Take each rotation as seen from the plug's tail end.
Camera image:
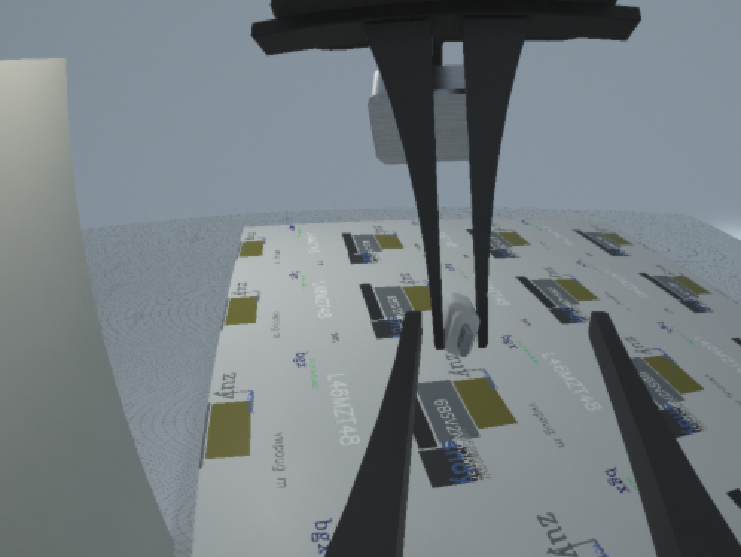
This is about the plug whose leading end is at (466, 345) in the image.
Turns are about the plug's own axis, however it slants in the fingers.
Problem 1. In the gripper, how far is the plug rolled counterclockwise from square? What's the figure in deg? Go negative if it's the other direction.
+18
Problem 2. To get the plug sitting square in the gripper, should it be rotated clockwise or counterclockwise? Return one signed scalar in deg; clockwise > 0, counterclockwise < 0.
+18
